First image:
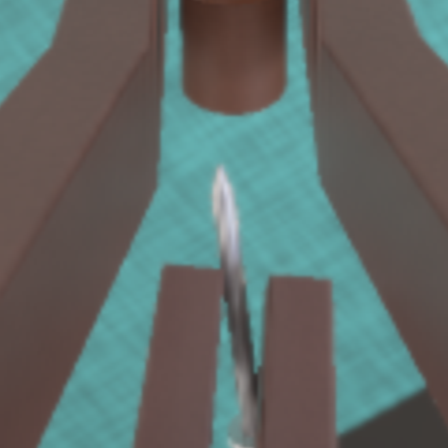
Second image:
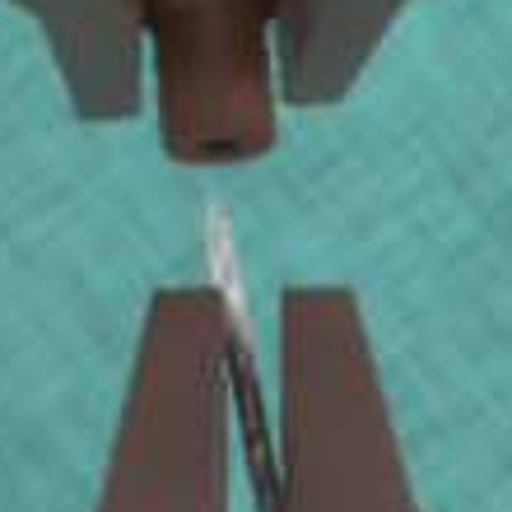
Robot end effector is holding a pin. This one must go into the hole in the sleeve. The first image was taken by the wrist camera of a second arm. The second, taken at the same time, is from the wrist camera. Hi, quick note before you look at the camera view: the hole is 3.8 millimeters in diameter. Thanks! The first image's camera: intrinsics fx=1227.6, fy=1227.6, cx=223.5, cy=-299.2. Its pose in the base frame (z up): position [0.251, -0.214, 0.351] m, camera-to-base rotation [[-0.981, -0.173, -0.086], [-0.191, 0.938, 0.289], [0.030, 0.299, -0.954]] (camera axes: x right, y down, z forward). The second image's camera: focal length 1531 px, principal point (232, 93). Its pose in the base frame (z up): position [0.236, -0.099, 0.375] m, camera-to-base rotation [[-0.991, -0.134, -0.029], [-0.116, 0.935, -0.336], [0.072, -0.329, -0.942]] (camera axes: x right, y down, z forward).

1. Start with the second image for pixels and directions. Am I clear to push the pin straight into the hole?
Not yet. Swing the pin's back end 5° left, pivoting on its tip. Shift the pin 1.3 mm right and 4.5 mm away from the camera. Then slide it straight in.

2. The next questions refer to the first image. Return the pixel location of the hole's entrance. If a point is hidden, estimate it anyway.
(234, 87)

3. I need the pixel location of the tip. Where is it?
(219, 164)

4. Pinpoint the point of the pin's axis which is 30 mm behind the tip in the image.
(250, 413)

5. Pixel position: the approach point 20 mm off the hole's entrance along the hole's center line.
(236, 256)

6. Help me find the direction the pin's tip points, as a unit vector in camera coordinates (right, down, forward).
[-0.11, -0.97, -0.24]

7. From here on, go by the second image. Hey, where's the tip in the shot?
(209, 194)

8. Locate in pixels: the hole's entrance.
(220, 147)

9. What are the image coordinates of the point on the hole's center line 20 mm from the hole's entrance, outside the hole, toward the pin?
(240, 365)

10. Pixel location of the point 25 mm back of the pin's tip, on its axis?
(265, 484)

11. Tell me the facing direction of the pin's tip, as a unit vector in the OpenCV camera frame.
[-0.19, -0.91, 0.37]

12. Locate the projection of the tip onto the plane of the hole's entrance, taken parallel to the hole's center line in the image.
(203, 131)

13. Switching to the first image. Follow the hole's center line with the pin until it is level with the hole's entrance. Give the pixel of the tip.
(218, 112)
